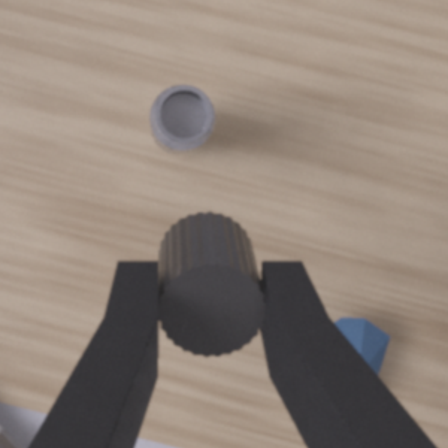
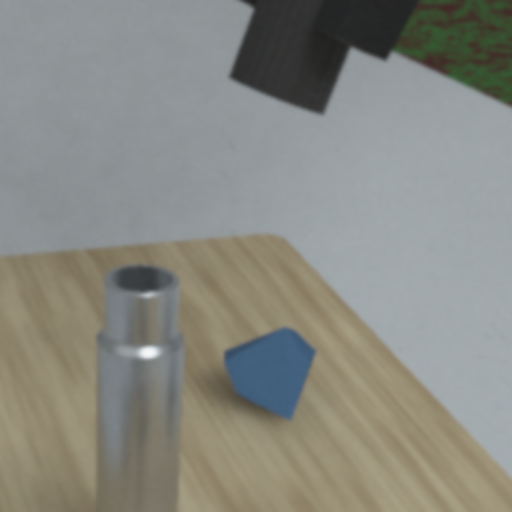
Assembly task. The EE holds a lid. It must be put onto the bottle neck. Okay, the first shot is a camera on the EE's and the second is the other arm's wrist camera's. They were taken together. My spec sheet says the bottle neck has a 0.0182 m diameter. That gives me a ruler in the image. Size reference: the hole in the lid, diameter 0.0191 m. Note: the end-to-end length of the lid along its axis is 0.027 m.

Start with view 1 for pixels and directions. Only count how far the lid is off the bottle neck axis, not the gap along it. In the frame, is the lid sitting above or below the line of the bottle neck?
Below
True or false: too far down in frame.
True
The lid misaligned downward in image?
Yes
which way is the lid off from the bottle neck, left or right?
right
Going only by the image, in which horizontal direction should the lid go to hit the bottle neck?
Leftward
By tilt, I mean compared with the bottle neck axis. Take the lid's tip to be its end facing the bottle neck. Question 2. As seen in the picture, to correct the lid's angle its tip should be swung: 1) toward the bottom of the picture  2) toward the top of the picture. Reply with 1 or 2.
1
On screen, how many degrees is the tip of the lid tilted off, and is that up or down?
21°, up
